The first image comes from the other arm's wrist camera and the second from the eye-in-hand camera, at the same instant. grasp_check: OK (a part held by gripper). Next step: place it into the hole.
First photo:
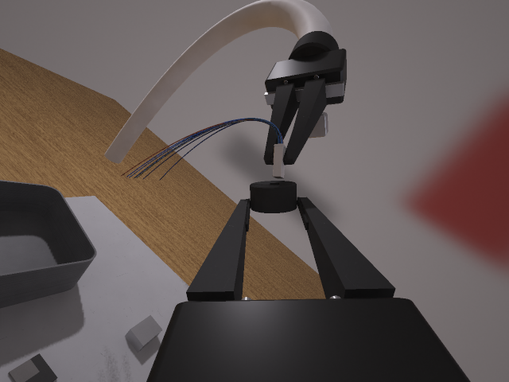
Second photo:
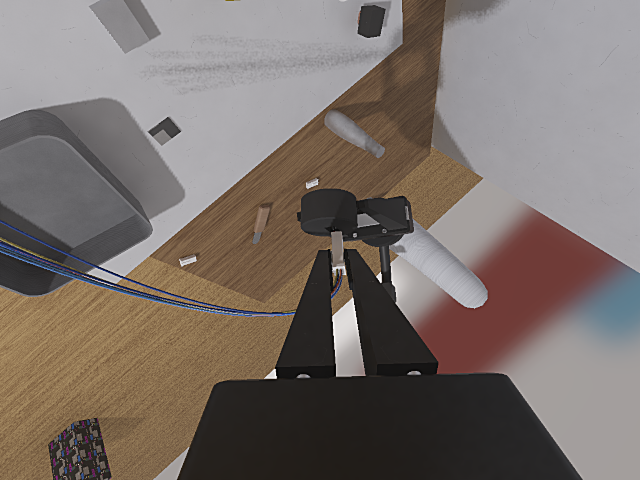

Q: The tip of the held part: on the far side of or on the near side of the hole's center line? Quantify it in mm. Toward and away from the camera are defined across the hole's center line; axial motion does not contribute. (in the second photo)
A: Unclear from this view: somewhere between 3.0 mm to the near side and 7.0 mm to the far side. I'd look again from closer, or from another side.
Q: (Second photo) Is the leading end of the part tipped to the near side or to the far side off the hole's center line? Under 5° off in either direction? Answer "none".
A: Far side
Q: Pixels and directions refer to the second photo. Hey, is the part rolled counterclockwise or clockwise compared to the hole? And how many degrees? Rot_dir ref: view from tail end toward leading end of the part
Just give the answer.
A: Clockwise, 17°
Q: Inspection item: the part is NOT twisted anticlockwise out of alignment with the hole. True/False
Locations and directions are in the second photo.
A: True
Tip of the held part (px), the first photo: [278, 177]
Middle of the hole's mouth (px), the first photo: [274, 183]
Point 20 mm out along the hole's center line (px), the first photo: [274, 160]
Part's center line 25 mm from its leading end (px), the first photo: [280, 149]
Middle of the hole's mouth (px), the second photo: [332, 229]
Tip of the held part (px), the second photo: [337, 236]
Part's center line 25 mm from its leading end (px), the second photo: [339, 267]
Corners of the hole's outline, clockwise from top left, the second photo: [323, 227], [334, 226], [341, 231], [331, 232]
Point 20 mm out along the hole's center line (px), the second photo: [333, 256]
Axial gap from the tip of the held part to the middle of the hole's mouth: 5.3 mm
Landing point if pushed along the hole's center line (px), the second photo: [336, 229]
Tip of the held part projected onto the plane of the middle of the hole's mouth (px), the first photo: [278, 183]
